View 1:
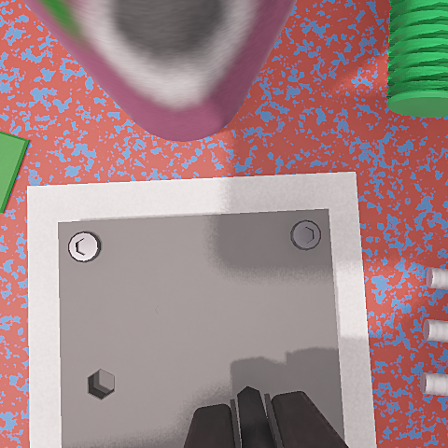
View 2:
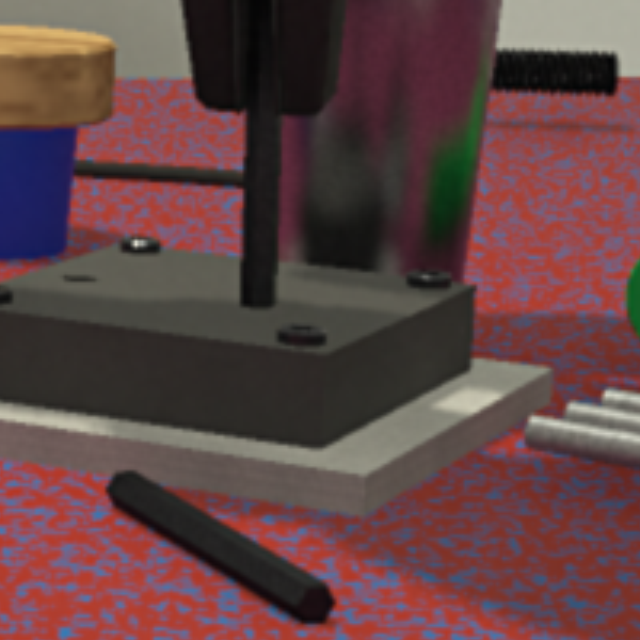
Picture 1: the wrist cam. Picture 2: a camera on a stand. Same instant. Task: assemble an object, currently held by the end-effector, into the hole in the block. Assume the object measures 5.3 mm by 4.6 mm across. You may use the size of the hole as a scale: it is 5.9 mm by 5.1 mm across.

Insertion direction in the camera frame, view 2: [-0.03, 0.99, 0.14]
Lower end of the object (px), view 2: [258, 306]
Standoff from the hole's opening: 0.2 mm

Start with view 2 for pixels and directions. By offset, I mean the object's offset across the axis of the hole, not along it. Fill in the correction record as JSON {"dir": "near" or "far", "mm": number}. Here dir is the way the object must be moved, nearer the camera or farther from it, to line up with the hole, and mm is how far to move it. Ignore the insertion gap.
{"dir": "far", "mm": 16.1}

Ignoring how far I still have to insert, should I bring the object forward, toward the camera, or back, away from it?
I should bring it back.
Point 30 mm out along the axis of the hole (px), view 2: [88, 76]
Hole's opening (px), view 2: [79, 278]
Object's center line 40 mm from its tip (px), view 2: [266, 23]
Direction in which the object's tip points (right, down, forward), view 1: [-0.06, 0.15, 0.99]
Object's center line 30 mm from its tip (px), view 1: [255, 433]

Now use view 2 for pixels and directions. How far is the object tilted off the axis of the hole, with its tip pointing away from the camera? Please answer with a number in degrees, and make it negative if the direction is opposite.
-1.2

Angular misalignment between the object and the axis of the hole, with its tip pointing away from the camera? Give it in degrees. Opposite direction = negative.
-1.2

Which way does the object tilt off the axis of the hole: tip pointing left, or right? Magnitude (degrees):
Right, 1.1°
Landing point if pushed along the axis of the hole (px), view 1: [249, 398]
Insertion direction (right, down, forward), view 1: [-0.08, 0.13, 0.99]
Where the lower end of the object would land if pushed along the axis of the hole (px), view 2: [257, 307]
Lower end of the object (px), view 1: [249, 398]
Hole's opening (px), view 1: [101, 384]
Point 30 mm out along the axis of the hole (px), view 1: [70, 417]

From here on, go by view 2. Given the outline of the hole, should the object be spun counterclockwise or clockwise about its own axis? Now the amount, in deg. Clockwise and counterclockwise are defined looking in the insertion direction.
Clockwise, 5.2°
